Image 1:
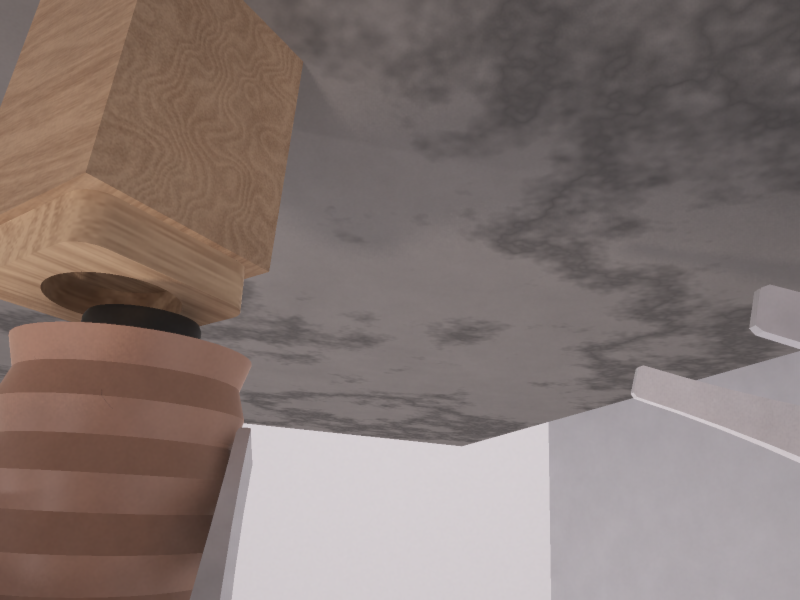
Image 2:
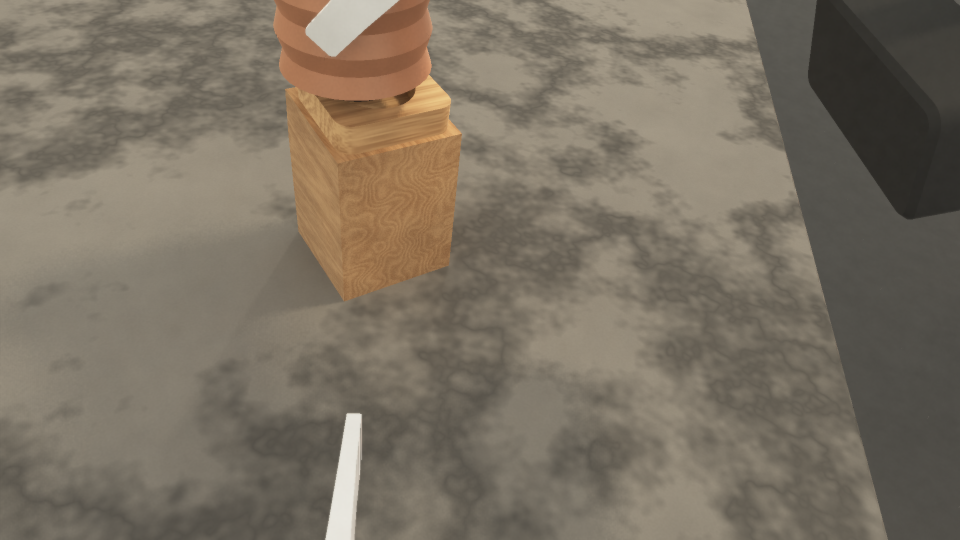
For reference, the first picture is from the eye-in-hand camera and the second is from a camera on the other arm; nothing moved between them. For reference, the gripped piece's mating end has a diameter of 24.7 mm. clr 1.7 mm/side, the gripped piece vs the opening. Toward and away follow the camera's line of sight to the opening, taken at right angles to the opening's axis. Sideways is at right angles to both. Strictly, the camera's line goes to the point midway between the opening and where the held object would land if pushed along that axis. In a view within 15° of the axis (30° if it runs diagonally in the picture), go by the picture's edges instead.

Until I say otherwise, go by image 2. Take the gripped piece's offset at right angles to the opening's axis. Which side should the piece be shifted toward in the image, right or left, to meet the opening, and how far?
Right, 6 mm
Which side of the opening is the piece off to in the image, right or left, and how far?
Left, 6 mm
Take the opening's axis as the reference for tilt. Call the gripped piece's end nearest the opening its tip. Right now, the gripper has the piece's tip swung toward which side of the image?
Right
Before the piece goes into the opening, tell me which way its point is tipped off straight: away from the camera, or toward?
Toward
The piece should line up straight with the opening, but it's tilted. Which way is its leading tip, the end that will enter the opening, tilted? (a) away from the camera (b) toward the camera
b
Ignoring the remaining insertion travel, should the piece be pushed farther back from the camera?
Yes.
